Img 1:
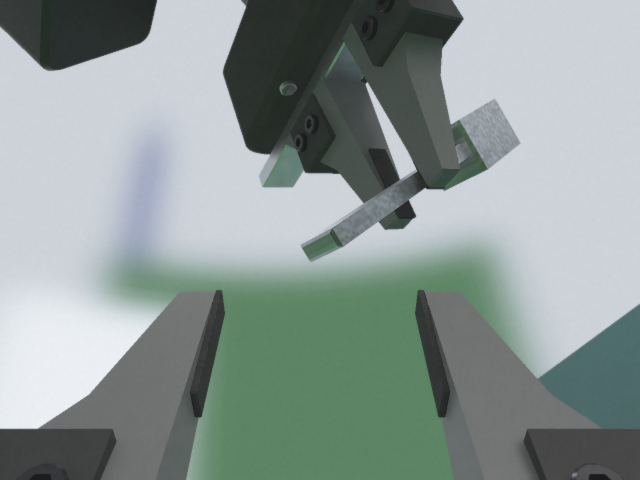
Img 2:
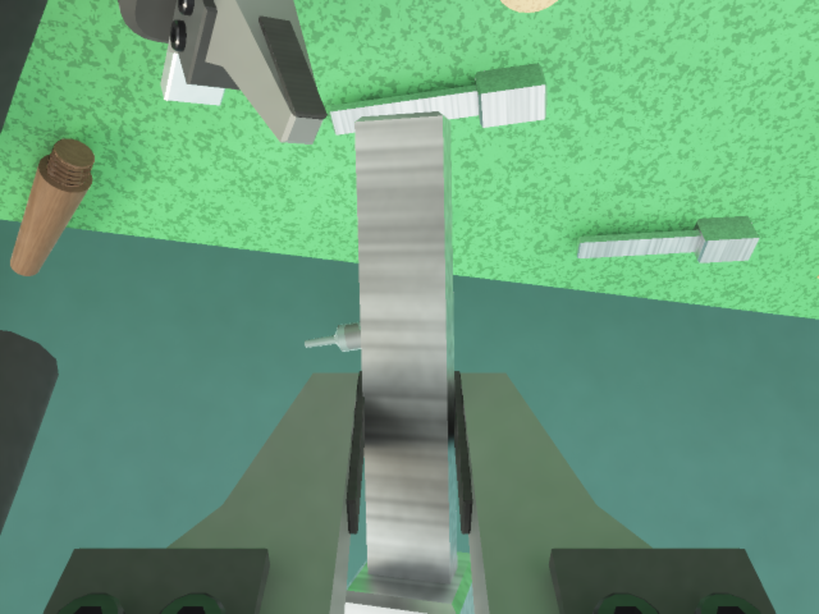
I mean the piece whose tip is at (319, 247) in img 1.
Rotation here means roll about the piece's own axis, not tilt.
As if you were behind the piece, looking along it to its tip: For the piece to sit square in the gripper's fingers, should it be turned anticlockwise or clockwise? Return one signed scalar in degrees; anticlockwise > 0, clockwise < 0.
-16
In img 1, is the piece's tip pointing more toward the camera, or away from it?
toward
